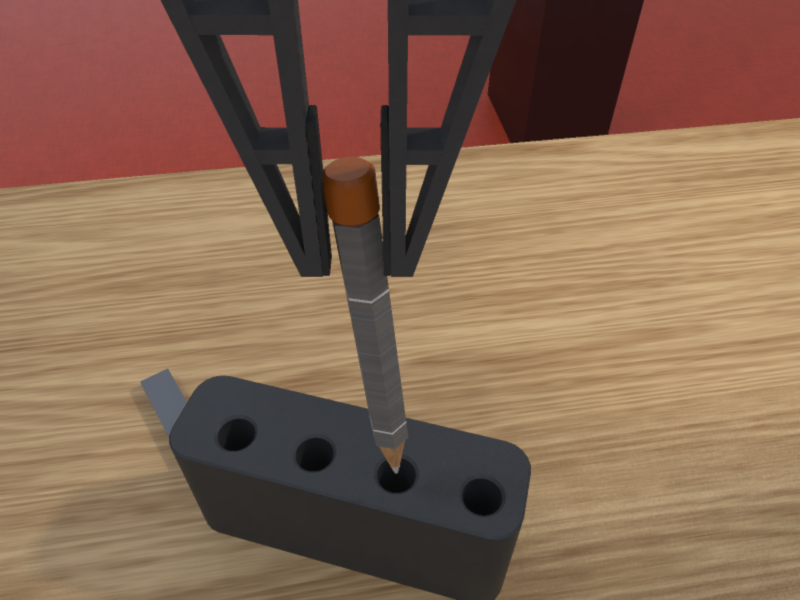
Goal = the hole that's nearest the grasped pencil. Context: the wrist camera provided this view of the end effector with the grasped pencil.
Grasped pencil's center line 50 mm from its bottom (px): x=377, y=357
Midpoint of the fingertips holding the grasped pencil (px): x=357, y=266
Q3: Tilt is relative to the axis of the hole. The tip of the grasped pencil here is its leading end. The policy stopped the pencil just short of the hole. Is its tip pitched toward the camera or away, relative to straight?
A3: Its tip is pitched toward the camera.
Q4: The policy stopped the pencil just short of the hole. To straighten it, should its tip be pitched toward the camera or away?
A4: Its tip should be pitched away from the camera.
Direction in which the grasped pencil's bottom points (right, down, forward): [0.08, 0.73, 0.68]
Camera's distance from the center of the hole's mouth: 21.1 cm
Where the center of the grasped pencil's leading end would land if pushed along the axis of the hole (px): x=396, y=489
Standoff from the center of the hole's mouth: 10.9 mm
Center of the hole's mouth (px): x=396, y=473
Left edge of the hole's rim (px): x=376, y=473
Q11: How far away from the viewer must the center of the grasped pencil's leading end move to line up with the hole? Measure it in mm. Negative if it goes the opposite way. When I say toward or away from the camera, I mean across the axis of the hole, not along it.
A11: 5.3
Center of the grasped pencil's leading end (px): x=396, y=471
